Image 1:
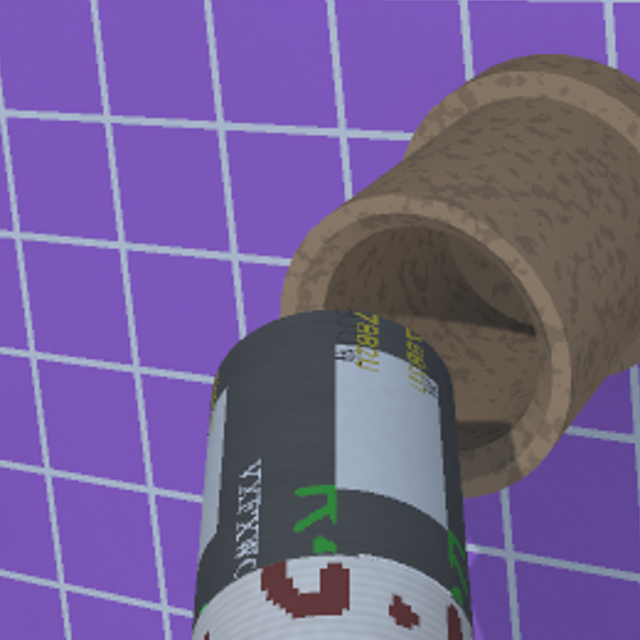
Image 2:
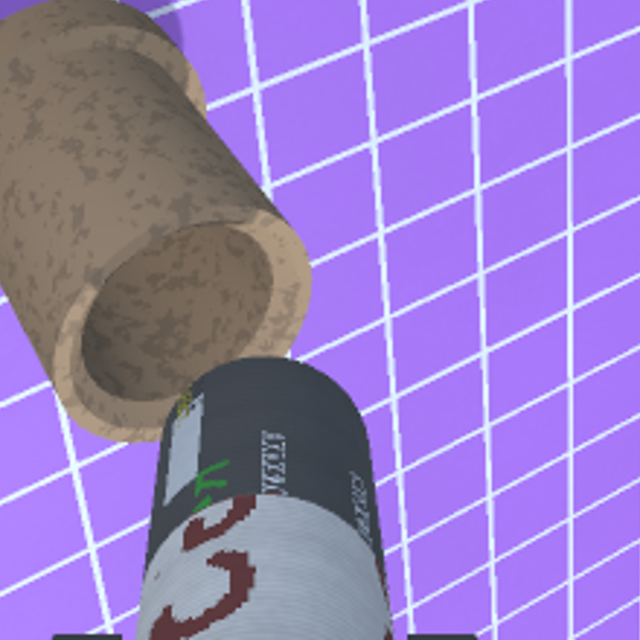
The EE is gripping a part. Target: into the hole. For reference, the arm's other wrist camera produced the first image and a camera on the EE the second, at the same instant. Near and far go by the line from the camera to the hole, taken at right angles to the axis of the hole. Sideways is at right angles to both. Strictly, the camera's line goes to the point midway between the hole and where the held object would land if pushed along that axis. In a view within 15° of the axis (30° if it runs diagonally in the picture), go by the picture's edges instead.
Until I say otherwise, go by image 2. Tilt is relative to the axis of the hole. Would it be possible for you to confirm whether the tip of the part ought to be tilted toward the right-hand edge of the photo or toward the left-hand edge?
It ought to be tilted toward the left-hand edge.
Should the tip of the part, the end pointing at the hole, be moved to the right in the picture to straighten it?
No
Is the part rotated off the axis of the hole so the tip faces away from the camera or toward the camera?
away
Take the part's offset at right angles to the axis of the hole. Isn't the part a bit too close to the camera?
No
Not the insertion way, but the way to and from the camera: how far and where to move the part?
2 mm closer to the camera
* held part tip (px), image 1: (332, 395)
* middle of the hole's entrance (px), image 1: (419, 348)
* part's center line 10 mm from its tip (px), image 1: (332, 533)
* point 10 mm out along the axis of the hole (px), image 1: (350, 415)
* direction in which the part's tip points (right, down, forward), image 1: [0.00, -0.50, 0.87]
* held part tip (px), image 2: (264, 453)
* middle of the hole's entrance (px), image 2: (187, 326)
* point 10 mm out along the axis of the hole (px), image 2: (249, 421)
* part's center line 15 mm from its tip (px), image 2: (264, 588)
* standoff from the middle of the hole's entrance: 11 mm
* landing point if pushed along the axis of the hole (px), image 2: (194, 344)
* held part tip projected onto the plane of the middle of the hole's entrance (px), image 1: (413, 319)
